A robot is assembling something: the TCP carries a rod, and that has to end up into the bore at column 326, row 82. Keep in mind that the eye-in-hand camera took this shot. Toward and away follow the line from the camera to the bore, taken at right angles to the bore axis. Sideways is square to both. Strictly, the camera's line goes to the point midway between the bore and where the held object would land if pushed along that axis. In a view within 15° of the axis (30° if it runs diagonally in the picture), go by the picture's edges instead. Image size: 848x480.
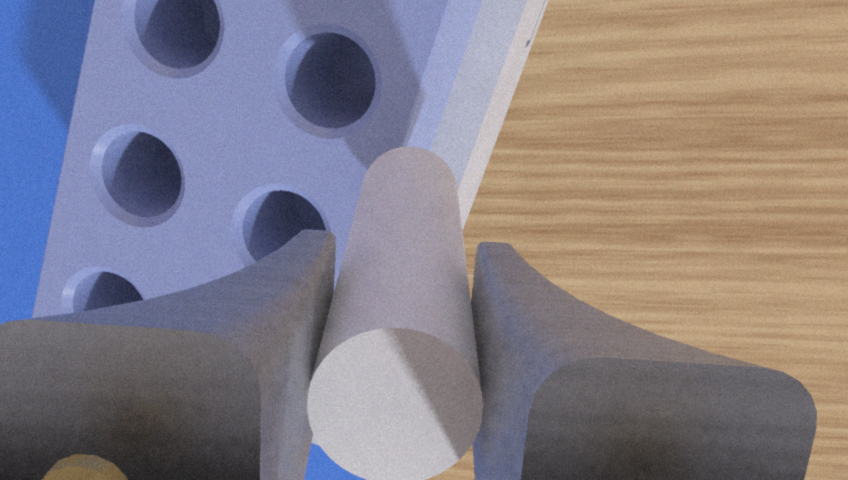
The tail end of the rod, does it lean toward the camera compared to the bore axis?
Yes

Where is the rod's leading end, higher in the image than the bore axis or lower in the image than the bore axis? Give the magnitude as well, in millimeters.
Lower, 24 mm

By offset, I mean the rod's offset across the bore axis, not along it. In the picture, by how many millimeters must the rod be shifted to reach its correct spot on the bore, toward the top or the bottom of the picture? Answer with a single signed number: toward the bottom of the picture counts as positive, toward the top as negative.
-24 mm

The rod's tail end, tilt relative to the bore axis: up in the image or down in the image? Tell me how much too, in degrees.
Down, 8.6 deg

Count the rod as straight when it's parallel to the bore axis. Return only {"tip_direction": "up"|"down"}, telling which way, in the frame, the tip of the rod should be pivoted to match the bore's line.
{"tip_direction": "down"}

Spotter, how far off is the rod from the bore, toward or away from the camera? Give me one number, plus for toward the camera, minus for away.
+5 mm

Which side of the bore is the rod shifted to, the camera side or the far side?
The camera side, 5 mm.
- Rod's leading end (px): (409, 193)
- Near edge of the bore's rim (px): (365, 57)
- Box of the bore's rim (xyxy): [281, 32, 372, 129]
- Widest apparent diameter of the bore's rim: 98 px
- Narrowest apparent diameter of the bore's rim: 90 px
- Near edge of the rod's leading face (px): (450, 168)
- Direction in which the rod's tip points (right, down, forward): [0.00, -0.32, 0.95]
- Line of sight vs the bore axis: 20.3 deg
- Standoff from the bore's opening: 6 mm
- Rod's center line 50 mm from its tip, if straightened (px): (307, 289)
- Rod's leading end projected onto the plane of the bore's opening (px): (418, 185)
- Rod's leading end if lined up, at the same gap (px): (314, 86)
